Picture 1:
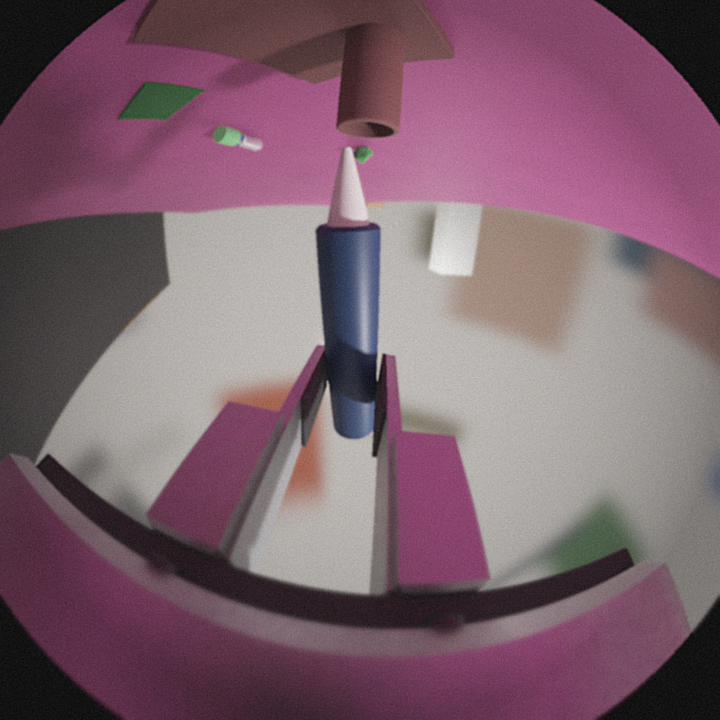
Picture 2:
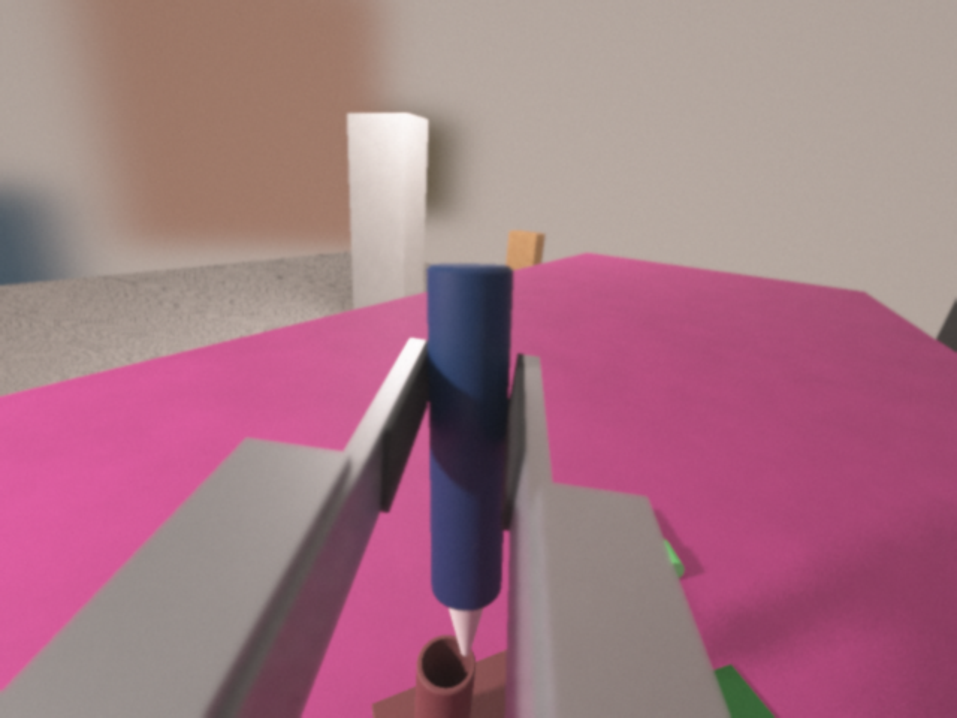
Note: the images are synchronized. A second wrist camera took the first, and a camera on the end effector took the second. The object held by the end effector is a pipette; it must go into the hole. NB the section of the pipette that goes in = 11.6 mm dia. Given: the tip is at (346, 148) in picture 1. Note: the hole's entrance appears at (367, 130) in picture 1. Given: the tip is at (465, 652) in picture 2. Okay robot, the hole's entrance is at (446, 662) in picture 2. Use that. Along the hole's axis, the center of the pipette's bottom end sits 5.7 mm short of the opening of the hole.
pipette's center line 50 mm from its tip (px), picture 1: (350, 317)
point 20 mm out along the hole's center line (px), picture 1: (362, 200)
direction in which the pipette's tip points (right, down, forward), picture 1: [-0.01, -0.81, -0.59]
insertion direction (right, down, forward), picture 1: [0.07, -0.86, -0.50]
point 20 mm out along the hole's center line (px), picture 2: (450, 609)
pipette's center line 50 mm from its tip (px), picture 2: (467, 484)
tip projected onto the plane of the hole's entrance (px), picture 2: (464, 666)
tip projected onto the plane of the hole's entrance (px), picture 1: (348, 129)
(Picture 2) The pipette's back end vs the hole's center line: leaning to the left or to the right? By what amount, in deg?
left, 4°
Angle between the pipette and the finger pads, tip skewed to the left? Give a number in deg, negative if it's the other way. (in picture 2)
-6
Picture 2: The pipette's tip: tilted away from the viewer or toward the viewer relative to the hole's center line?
toward
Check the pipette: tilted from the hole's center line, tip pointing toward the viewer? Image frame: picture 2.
yes
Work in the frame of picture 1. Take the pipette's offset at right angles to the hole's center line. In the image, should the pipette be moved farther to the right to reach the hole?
Yes
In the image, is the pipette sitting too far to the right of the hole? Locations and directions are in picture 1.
No
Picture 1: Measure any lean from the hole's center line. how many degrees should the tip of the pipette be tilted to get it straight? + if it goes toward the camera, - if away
-6°
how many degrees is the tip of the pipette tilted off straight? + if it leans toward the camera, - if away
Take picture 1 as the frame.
+6°
